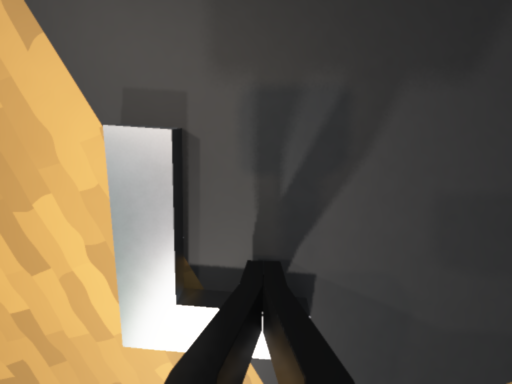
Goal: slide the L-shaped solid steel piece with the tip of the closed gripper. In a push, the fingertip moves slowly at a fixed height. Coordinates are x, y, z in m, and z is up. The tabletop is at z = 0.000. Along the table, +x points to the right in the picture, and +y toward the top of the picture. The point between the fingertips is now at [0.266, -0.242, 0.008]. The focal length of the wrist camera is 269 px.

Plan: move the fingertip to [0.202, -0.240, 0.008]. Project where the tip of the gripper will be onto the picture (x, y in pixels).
[132, 275]

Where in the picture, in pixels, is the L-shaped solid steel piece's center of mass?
[186, 275]

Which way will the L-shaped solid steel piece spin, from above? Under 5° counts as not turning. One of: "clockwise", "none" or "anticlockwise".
none

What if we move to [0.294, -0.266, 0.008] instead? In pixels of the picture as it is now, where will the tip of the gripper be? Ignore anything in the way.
[316, 325]
